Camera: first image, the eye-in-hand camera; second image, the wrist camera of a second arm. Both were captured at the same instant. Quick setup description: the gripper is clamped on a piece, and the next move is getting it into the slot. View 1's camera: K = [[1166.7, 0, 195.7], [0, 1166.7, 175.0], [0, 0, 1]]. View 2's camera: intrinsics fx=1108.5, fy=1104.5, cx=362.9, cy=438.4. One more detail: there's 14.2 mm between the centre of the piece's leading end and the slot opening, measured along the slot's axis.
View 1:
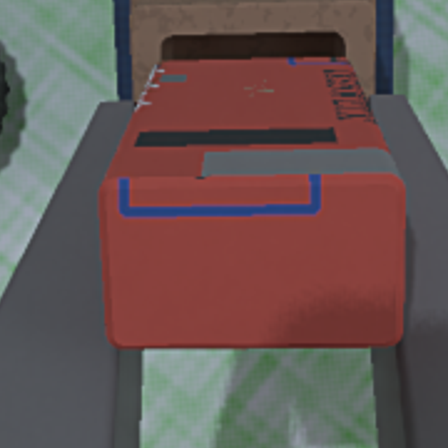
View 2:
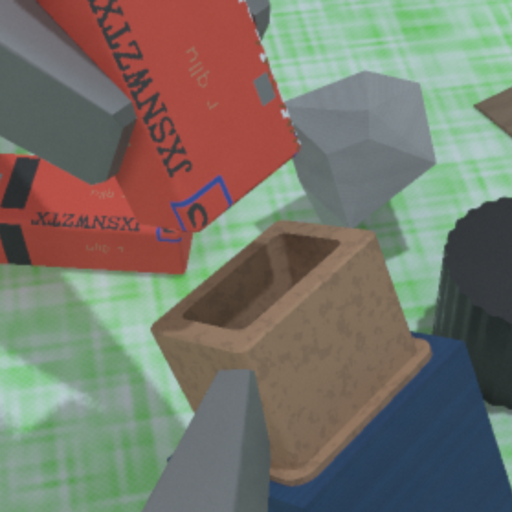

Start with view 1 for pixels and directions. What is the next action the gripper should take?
It's lined up and straight, so guide it straight in.
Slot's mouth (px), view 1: [253, 89]
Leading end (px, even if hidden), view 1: [252, 117]
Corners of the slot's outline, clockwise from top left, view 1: [159, 35], [345, 30], [345, 143], [164, 146]
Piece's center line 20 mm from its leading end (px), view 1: [252, 168]
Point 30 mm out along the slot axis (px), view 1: [252, 157]
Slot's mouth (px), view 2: [261, 279]
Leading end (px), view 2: [221, 188]
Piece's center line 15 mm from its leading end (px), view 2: [174, 79]
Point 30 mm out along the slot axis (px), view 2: [171, 73]
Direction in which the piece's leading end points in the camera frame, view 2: [0.31, 0.74, 0.59]
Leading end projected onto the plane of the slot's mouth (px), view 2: [261, 279]
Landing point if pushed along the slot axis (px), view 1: [253, 89]
